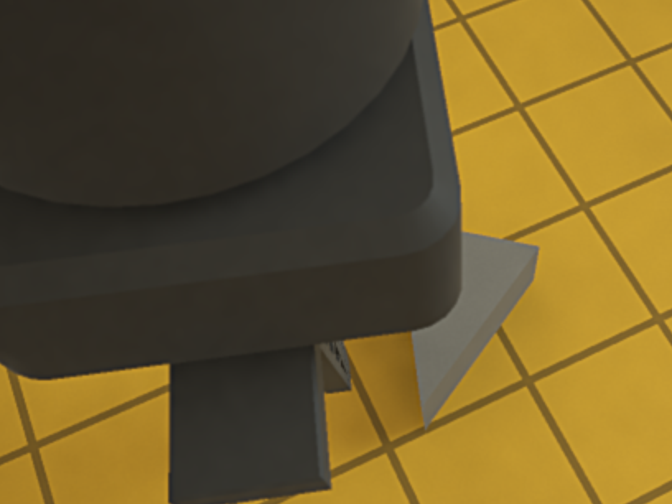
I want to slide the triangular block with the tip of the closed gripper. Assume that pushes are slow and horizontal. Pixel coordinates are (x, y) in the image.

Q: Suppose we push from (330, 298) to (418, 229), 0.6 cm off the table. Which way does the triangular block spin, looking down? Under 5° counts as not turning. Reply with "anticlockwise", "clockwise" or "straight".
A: clockwise

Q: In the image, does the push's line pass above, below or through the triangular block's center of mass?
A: Above it

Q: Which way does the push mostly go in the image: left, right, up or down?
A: right
